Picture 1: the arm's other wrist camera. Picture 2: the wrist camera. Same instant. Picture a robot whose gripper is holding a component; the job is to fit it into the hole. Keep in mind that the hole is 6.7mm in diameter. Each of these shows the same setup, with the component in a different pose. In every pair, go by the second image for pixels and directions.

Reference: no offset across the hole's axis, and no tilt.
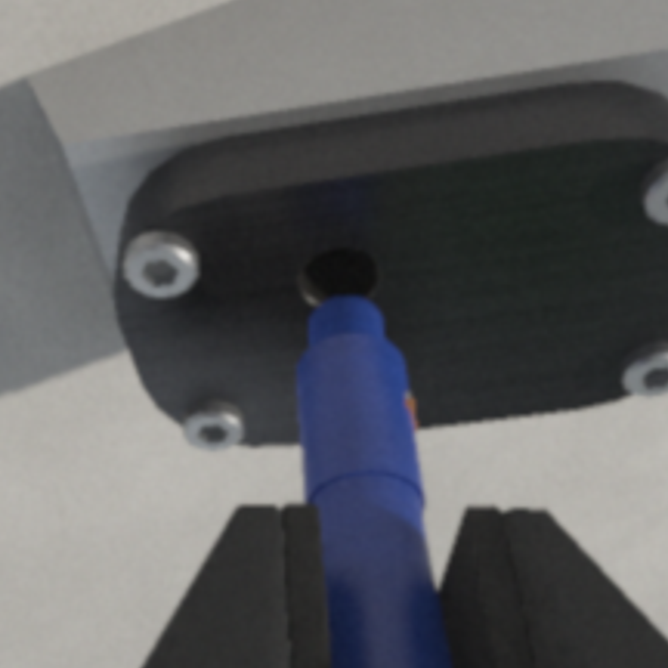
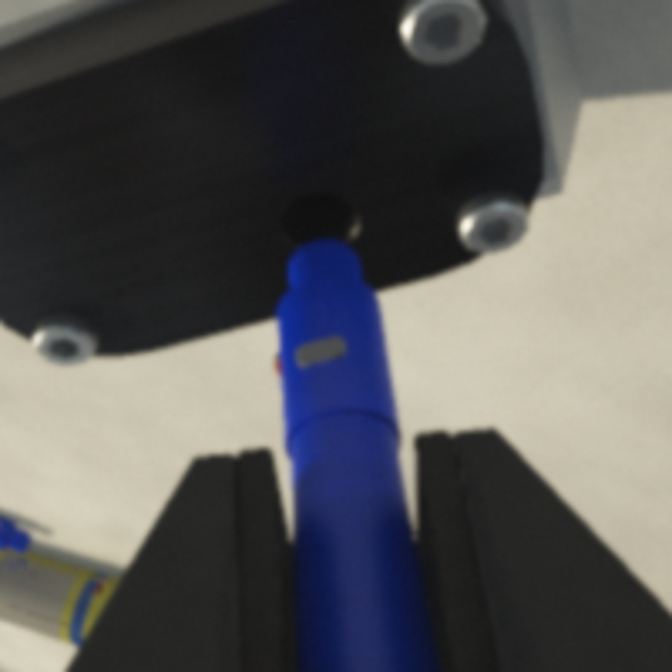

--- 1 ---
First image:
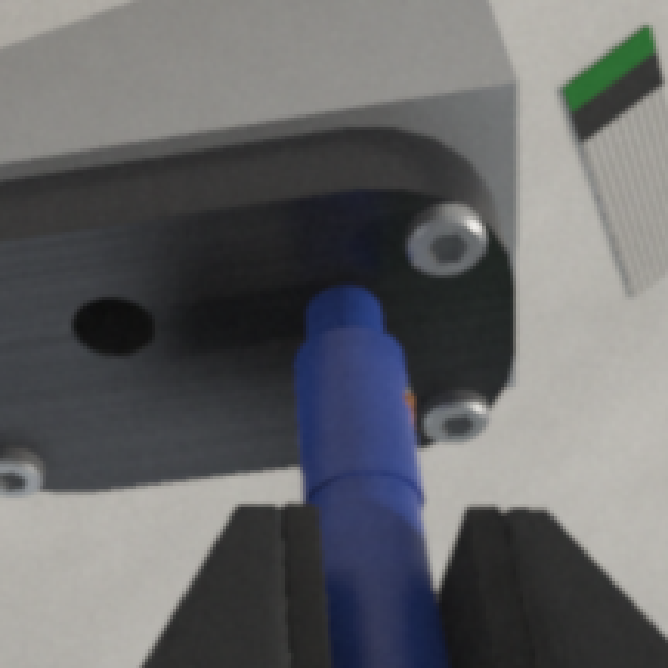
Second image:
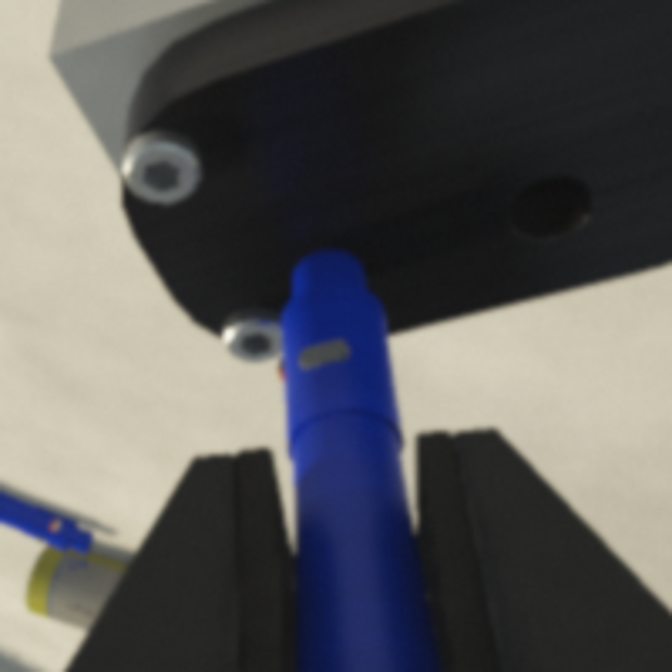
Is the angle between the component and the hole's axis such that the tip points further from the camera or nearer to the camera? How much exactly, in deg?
Further, 3°
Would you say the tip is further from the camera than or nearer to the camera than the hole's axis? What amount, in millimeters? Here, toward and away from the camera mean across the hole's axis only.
Further, 0.6 mm
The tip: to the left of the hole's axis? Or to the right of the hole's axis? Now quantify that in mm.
Left, 18.8 mm
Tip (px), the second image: (328, 274)

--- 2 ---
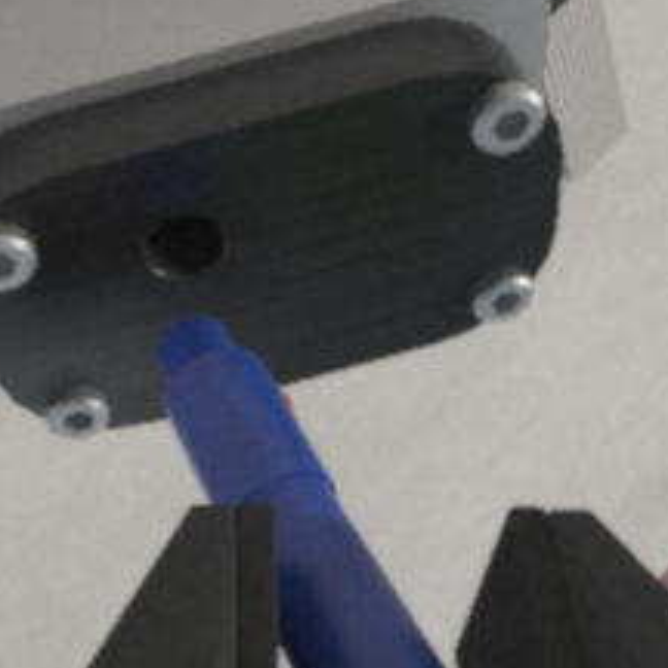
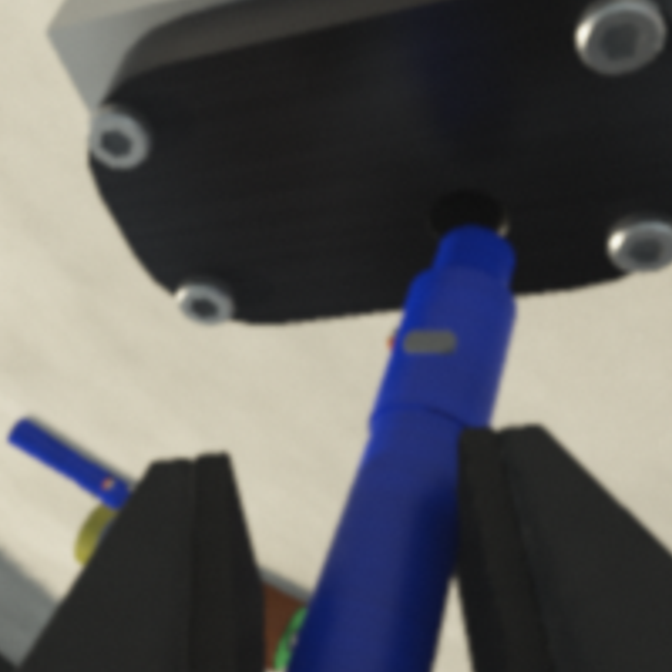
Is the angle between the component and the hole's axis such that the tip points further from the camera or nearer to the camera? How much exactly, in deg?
Nearer, 5°
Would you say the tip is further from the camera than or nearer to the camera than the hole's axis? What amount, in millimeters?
Nearer, 3.3 mm
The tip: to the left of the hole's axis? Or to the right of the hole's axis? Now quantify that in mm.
Right, 0.9 mm
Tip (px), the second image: (477, 251)

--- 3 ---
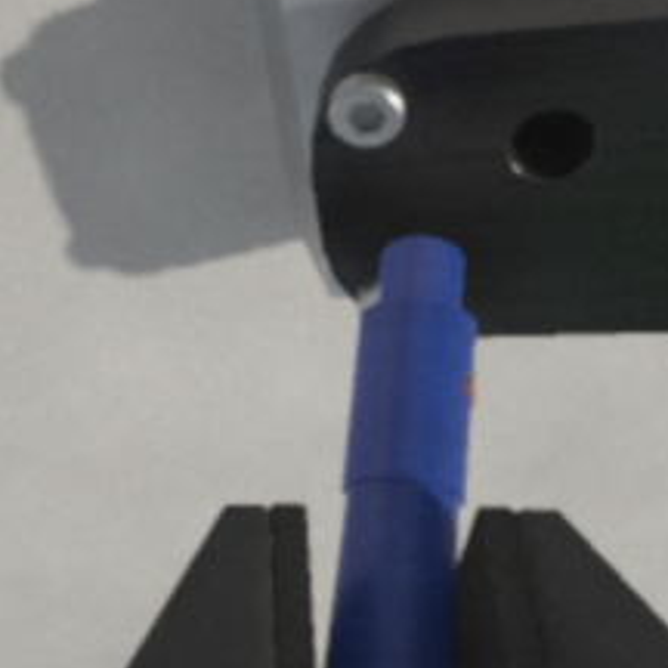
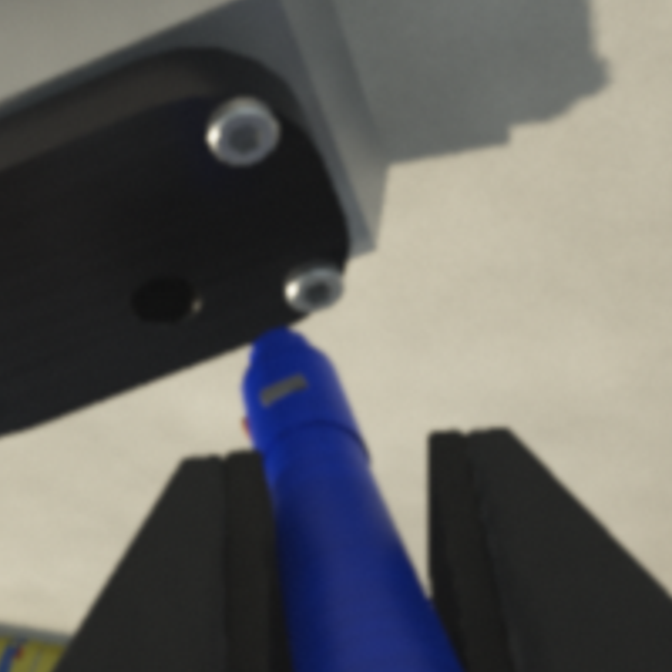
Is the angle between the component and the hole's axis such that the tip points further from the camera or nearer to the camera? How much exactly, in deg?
Further, 21°
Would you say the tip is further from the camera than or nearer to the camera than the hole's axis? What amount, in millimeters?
Nearer, 2.5 mm
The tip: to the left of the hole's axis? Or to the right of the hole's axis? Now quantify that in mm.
Right, 9.6 mm
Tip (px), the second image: (281, 356)

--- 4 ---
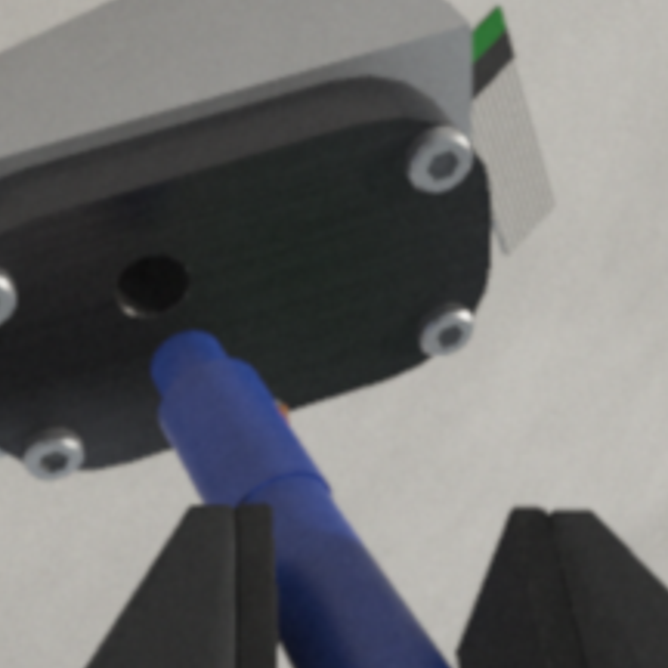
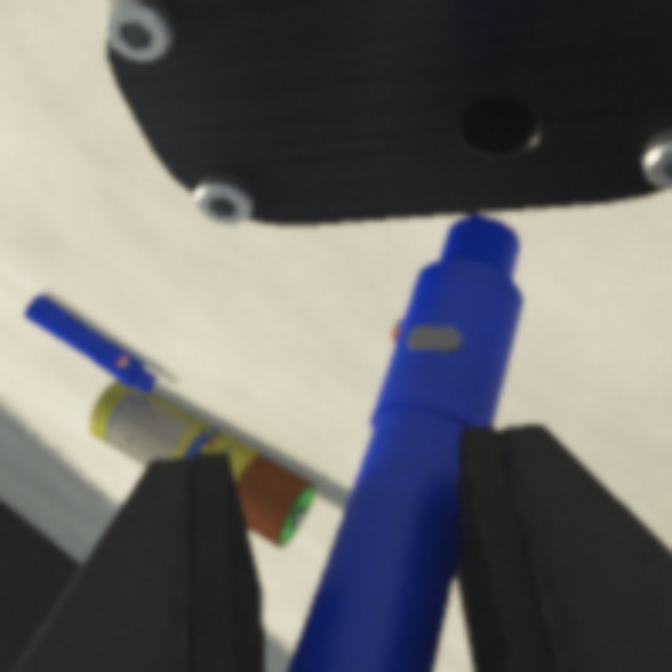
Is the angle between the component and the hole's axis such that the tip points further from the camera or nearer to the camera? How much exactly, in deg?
Nearer, 2°
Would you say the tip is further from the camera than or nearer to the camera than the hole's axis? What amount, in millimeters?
Further, 1.2 mm
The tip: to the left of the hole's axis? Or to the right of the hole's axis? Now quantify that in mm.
Left, 0.3 mm
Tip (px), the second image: (484, 238)
